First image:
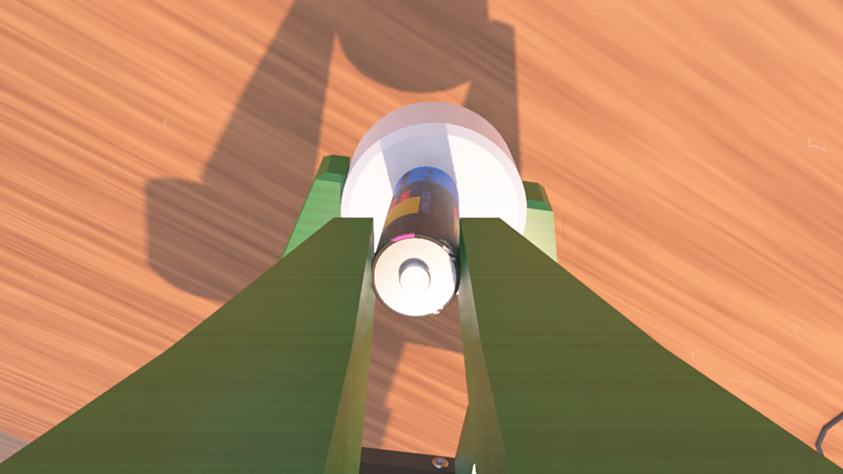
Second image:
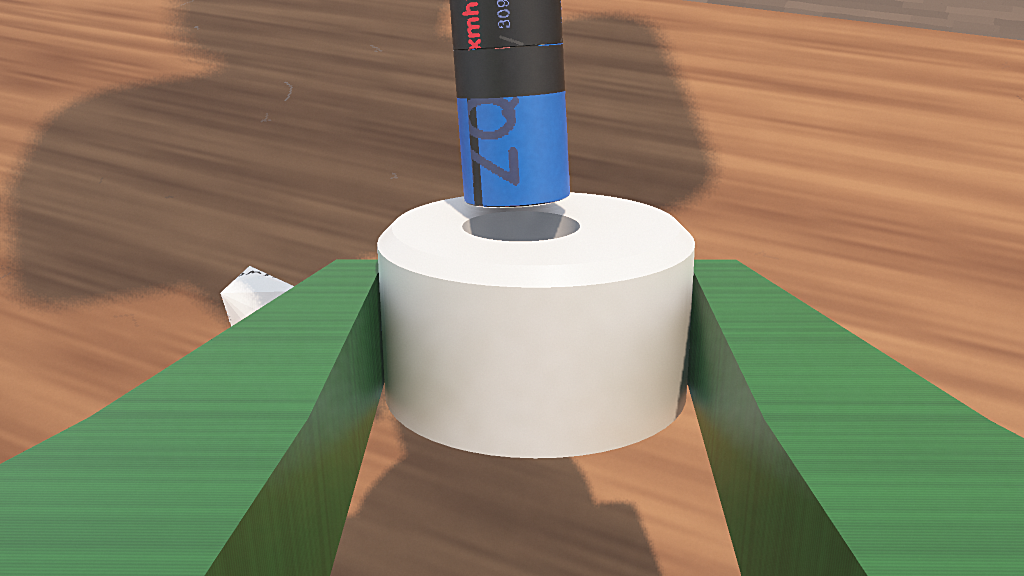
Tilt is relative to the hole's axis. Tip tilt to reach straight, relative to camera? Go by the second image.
4° away from the camera.
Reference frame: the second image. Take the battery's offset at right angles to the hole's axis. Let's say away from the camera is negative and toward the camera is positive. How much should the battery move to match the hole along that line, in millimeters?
+5.8 mm
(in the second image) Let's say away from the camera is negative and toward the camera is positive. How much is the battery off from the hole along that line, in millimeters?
-5.8 mm
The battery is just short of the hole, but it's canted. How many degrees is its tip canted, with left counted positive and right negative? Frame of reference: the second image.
-3°
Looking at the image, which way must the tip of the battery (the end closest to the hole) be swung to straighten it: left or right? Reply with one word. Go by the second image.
left
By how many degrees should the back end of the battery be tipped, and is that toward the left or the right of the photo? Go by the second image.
3°, toward the right.
